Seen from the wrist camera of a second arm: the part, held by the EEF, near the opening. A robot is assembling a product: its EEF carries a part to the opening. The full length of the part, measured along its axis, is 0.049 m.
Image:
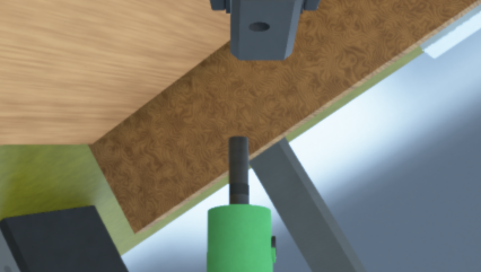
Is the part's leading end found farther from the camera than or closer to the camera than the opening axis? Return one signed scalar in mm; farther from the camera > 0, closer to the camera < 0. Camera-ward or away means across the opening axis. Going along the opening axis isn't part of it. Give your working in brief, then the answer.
Tip at x=238, y=138, opening at x=259, y=27
Gap along the axis ≈ 26.1 mm
Pushed straight in, it lands at x=237, y=23
Its miss has a component of 3.4 px closer to the camera
Scale that way ≈ 2.05 px/mm
Offset = 3.4 / 2.05 = 1.7 mm
=> -1.7

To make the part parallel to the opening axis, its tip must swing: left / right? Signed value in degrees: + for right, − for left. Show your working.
Tip at x=238, y=138
20 mm back along its center line: x=239, y=235
If it were straight, that would be at x=238, y=236
The difference has a component of 0.6 px right
At about 5.11 px/mm, that's 0.6 / 5.11 = 0.1 mm
Its rear end leans asin(0.1 / 20) = 0° that way
=> 0

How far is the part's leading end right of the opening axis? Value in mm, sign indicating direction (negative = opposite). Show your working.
Tip at x=238, y=138, opening at x=259, y=27
Gap along the axis ≈ 26.1 mm
Pushed straight in, it lands at x=237, y=23
Its miss has a component of 21.3 px left
Scale that way ≈ 4.59 px/mm
Offset = 21.3 / 4.59 = 4.6 mm
=> -4.6

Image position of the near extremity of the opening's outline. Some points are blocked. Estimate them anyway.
x=259, y=22

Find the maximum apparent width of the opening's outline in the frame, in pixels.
22 px

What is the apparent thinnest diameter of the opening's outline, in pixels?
10 px

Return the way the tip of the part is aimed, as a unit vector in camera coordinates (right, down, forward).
[-0.01, -0.94, 0.35]

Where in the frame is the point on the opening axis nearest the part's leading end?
x=260, y=140

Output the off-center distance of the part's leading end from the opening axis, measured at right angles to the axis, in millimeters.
4.9 mm
